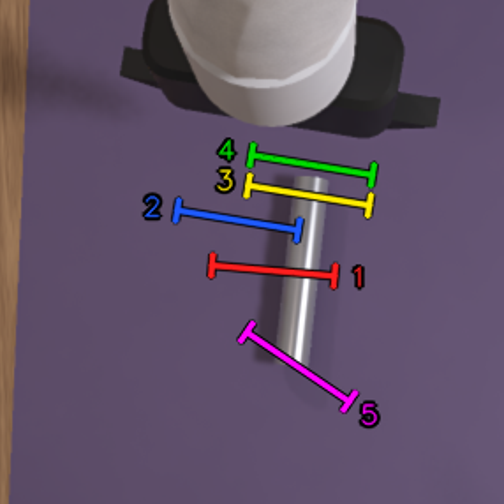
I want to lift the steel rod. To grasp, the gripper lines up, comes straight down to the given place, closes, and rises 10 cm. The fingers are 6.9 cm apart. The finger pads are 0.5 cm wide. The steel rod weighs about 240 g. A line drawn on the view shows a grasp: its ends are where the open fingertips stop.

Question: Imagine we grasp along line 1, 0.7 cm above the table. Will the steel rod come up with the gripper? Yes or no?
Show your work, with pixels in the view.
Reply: Open fingertips: [212, 265] and [334, 276]
Way in: clear.
The fingers overlap it by 1.2 cm from their tips.
Width at the pads: 1.8 cm
Once gripped, the pads press on it head-on.
Weight: about 240 g
Center of mass: [301, 272], 0.1 cm horizontally from the middle of where it's gripped
The pads can hold that.
Answer: Yes
